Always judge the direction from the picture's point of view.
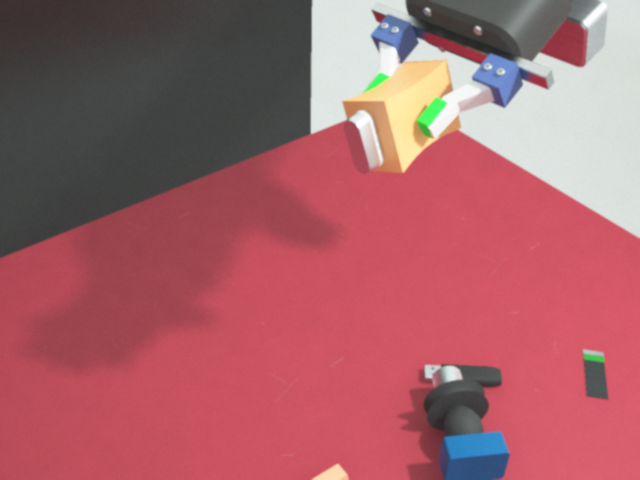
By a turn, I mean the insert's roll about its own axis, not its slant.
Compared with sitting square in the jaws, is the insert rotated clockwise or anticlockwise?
anticlockwise
